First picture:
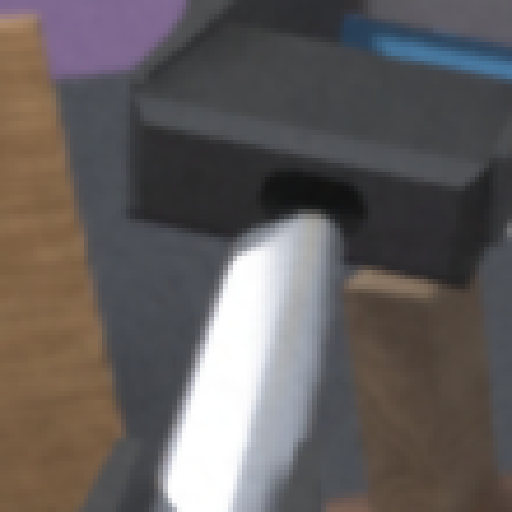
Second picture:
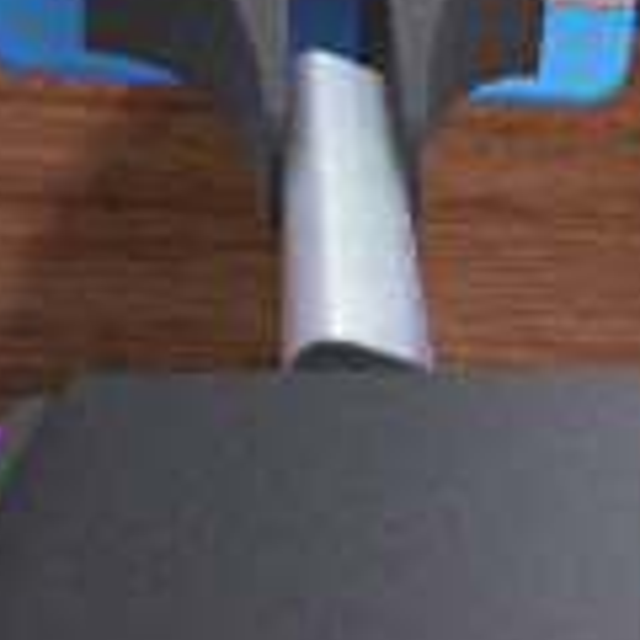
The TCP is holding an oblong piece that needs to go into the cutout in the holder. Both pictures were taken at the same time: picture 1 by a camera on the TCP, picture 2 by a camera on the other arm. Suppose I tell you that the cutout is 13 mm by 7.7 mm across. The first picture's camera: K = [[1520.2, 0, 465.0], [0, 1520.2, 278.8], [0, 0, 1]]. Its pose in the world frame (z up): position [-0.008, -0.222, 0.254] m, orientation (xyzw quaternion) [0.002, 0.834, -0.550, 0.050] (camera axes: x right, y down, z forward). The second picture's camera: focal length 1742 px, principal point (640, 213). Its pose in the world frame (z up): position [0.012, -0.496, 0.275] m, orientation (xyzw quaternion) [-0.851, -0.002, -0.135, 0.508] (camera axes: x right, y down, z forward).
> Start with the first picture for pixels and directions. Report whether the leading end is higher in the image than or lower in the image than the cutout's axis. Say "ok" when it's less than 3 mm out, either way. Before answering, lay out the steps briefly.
Leading end at (287, 253), cutout at (312, 204)
Gap along the axis ≈ 10.5 mm
Pushed straight in, it lands at (313, 219)
Its miss has a component of 14.5 px toward the bottom of the picture
Scale that way ≈ 8.09 px/mm
Offset = 14.5 / 8.09 = 1.8 mm
So: ok

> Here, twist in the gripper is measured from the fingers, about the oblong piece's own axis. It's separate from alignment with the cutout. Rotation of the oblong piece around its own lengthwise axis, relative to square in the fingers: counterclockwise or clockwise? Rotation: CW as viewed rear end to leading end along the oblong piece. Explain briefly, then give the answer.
Across its leading end, its midline runs from (234, 269) to (341, 237)
Square in the fingers, that would run from (230, 252) to (345, 254)
So it's rolled about 19° counterclockwise
So: counterclockwise

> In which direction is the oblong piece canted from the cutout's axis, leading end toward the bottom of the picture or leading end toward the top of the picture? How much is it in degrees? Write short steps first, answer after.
Leading end at (287, 253)
30 mm back along its center line: (250, 400)
If it were straight, that would be at (194, 376)
The difference has a component of 22.4 px toward the bottom of the picture
At about 9.68 px/mm, that's 22.4 / 9.68 = 2.3 mm
Its rear end leans asin(2.3 / 30) = 4° that way, so its leading end points toward the top of the picture
So: up, 4°

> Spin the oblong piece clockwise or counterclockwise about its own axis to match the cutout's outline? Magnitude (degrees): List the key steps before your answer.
Across its leading end, its midline runs from (234, 269) to (341, 237)
Matched to the cutout, that would run from (230, 245) to (344, 260)
So it's rolled about 27° counterclockwise
So: clockwise, 27°

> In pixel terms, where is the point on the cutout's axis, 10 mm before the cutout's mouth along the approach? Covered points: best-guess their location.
(288, 236)

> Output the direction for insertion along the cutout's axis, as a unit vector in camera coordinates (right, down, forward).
[0.18, -0.39, 0.90]

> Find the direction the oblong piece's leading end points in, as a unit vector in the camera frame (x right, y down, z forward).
[0.01, -0.47, 0.88]

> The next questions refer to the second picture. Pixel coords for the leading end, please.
(362, 386)

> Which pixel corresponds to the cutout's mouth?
(346, 443)

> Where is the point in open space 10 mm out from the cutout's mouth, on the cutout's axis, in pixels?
(363, 372)

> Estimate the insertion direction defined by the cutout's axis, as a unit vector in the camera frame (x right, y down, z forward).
[0.01, 0.47, -0.88]

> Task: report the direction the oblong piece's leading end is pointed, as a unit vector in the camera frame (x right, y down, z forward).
[0.18, 0.41, -0.89]

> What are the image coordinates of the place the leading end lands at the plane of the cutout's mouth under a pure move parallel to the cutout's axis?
(344, 461)
